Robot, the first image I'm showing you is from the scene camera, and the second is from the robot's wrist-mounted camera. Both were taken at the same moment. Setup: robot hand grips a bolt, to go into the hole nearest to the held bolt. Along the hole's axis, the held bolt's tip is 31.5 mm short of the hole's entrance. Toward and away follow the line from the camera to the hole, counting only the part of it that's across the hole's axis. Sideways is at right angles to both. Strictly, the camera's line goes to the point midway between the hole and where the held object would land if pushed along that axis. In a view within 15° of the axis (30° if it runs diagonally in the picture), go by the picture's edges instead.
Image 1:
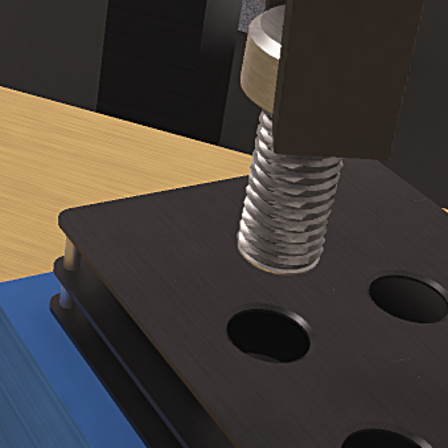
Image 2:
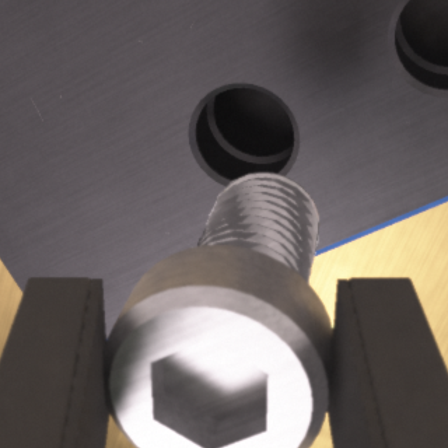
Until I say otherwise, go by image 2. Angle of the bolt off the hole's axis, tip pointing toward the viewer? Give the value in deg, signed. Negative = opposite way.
-1
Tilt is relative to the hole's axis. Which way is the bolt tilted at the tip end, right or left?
Left
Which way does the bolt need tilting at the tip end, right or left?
Right
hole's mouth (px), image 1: (268,332)
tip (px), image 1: (277,250)
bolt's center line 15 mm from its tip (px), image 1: (289,197)
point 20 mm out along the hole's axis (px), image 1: (282,266)
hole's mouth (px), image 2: (243,138)
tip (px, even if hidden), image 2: (266,220)
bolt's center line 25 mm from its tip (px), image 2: (246,284)
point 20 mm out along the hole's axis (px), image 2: (222,172)
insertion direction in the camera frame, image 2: [0.24, -0.43, 0.87]
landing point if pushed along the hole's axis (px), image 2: (294,159)
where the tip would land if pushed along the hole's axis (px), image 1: (256,358)
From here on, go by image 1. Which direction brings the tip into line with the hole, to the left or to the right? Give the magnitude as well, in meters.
0.002 m right
